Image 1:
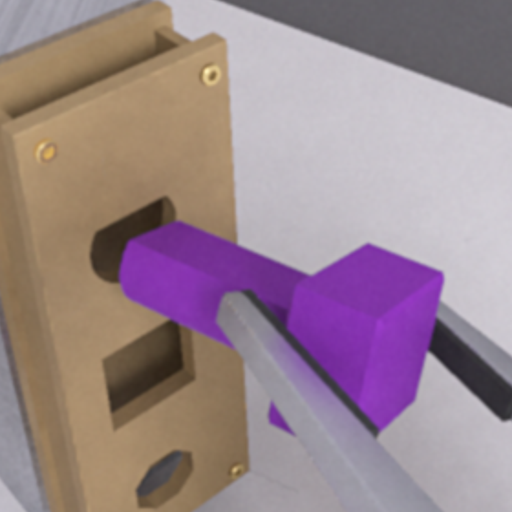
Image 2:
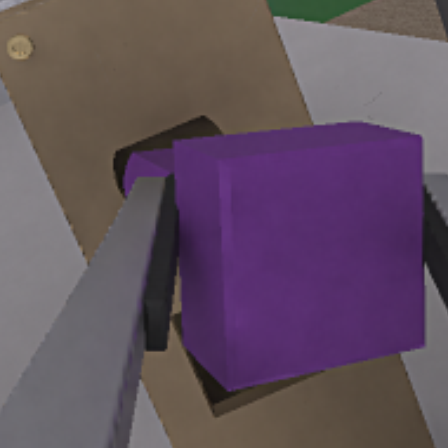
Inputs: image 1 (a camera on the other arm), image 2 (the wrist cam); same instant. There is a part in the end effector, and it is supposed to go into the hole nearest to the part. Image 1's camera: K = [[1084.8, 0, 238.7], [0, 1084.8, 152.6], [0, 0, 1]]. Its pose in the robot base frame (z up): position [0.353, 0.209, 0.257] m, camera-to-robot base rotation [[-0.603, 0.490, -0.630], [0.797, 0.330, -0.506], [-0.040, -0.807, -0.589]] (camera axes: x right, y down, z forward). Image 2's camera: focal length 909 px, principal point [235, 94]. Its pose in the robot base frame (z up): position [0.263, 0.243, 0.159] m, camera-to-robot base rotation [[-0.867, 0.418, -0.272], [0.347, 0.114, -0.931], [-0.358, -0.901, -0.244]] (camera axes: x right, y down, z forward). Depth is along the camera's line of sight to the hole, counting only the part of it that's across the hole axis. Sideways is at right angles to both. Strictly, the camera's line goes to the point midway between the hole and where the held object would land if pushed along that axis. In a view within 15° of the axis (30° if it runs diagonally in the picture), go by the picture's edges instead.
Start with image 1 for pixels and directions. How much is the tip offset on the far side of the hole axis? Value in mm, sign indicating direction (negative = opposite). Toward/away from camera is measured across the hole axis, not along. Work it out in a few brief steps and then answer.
Image 1: tip at [150, 254], hole at [134, 237]
Image 2: tip at [177, 178], hole at [172, 164]
Let g be the gap along the axis, d the offset away from image 1's camera, and s the offset downward in image 1
s ≈ 0.6 mm
In image 1 it looks 4.7 mm out along the axis: 0.75 g + 0.66 d = 4.7
In image 2 it looks 0.1 mm across the axis (right is positive): 0.63 d - 0.77 s = 0.1
Solving: g = 5.5 mm, d = 0.9 mm
So: 0.9
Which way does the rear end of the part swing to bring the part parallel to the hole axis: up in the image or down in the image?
Down
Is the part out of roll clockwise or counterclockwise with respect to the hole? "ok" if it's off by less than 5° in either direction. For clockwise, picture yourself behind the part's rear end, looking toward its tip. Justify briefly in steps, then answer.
Across its tip, its midline runs from [145, 288] to [155, 219]
Matched to the hole, that would run from [153, 282] to [146, 225]
So it's rolled about 20° clockwise
So: Clockwise
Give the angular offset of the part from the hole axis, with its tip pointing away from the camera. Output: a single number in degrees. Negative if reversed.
-8
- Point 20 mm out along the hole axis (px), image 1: [193, 286]
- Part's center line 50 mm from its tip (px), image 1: [364, 349]
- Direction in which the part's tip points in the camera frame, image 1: [-0.83, -0.30, 0.47]
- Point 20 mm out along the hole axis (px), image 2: [181, 199]
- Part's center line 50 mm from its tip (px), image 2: [304, 246]
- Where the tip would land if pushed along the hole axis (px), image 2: [175, 170]
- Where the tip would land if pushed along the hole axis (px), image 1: [134, 241]
